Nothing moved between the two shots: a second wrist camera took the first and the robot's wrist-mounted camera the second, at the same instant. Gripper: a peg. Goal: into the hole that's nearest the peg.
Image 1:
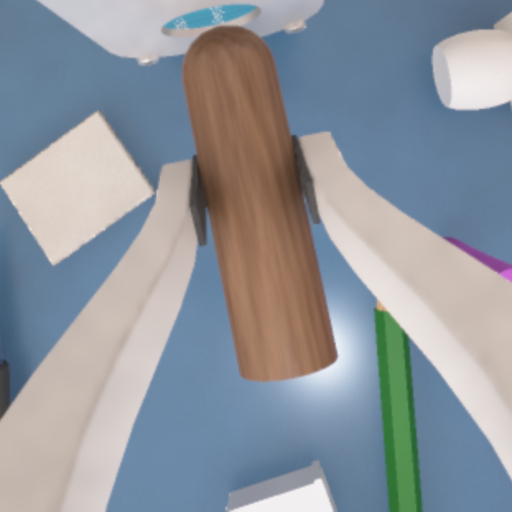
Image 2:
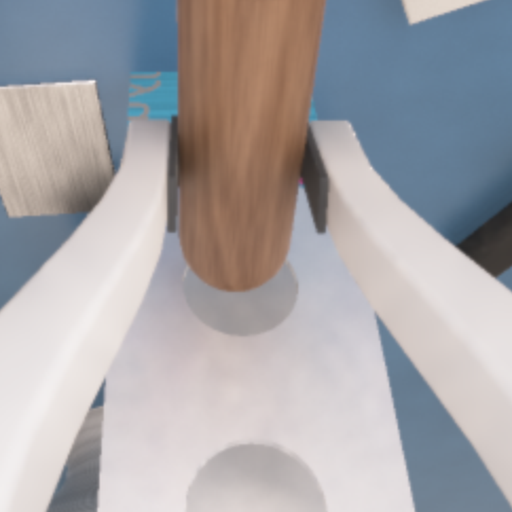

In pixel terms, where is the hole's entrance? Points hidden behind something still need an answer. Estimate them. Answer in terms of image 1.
(211, 21)

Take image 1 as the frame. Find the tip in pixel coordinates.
(219, 28)

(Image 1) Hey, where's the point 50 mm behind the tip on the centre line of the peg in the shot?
(272, 284)

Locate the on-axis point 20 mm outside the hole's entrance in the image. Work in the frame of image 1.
(231, 123)

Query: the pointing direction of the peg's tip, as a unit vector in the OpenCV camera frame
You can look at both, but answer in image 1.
[-0.19, -0.97, 0.11]

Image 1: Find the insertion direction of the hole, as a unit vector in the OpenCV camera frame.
[-0.19, -0.97, 0.11]

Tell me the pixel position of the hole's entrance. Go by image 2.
(240, 283)

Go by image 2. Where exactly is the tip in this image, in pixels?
(232, 266)

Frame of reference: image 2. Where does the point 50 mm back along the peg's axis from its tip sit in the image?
(247, 46)

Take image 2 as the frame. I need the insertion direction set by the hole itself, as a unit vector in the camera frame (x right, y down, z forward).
[0.00, 0.73, 0.68]

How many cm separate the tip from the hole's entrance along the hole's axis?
0.09 cm

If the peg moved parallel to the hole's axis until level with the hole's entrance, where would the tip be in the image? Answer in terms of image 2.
(232, 269)

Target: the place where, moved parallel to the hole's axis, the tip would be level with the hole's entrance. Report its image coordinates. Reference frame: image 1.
(218, 24)

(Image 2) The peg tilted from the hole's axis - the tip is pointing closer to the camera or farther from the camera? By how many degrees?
0°

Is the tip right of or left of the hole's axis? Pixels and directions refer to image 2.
left

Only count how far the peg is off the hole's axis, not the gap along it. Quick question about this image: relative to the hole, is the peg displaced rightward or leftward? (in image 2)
It's displaced leftward.

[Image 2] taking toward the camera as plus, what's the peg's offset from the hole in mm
-2.8 mm

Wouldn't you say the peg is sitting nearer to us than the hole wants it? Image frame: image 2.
No
